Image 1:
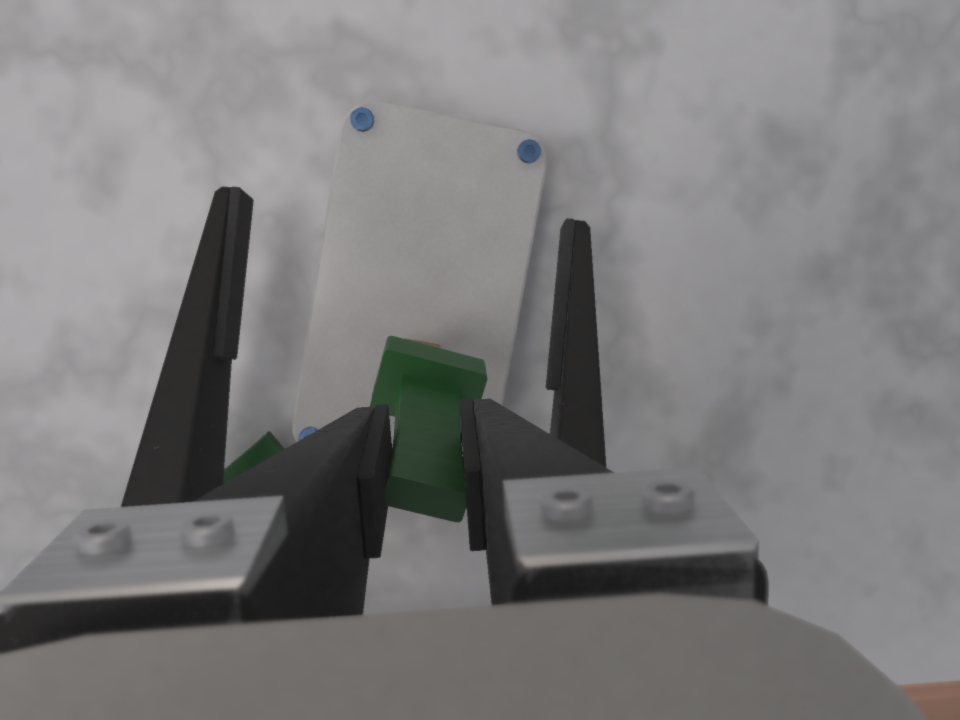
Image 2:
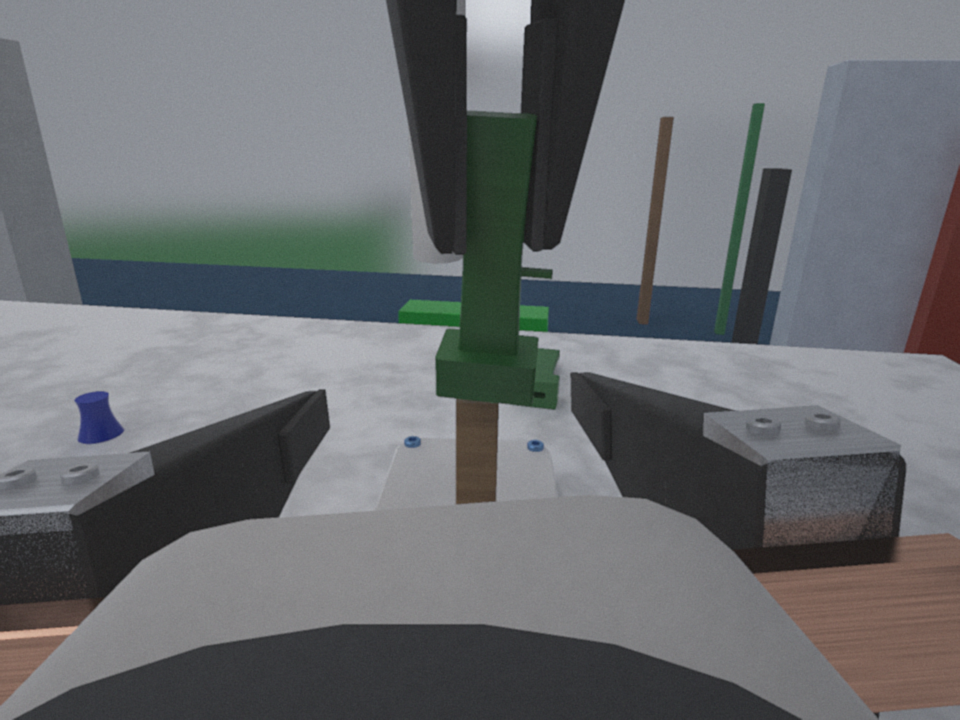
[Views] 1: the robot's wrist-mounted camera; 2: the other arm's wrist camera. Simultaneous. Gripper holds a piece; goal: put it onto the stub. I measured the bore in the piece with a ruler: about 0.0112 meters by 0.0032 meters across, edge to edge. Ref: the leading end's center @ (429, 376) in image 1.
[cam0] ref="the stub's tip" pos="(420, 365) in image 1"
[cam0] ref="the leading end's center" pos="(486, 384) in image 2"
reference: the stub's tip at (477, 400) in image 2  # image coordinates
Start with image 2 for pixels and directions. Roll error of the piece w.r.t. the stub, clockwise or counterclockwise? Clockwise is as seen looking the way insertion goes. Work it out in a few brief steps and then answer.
Across its leading end, its midline runs from (440, 380) to (533, 389)
Matched to the stub, that would run from (440, 382) to (533, 387)
So it's rolled about 5° clockwise
So: Clockwise

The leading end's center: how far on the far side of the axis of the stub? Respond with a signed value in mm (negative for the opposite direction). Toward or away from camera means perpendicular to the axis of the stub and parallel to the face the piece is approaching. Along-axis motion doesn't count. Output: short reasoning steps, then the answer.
Leading end at (486, 384), stub at (477, 400)
Gap along the axis ≈ 4.8 mm
Pushed straight on, it lands at (486, 403)
Its miss has a component of 2.6 px closer to the camera
Scale that way ≈ 1.81 px/mm
Offset = 2.6 / 1.81 = 1.4 mm
So: -1.4

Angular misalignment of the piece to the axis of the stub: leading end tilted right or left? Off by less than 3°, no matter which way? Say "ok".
ok

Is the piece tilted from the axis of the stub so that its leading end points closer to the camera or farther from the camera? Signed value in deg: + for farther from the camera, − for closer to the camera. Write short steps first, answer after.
If it were straight, the piece would be seen about 67° from end-on
It's seen about 55° from end-on
Its back end leans 67 - 55 = 12° closer to the camera, so its leading end points farther from the camera
So: 12

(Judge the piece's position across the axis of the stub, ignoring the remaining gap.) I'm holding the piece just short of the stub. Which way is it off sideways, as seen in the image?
Right.

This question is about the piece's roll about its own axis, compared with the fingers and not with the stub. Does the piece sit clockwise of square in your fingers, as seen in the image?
Yes

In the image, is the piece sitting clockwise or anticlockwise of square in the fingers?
clockwise

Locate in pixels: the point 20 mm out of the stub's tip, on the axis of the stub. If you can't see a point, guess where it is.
(478, 320)

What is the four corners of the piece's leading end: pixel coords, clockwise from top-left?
(446, 364), (535, 373), (532, 407), (434, 397)

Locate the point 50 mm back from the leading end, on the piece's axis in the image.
(497, 164)

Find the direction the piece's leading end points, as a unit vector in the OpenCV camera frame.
[-0.03, 0.85, 0.53]

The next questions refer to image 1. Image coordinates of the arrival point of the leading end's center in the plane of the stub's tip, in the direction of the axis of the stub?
(428, 373)
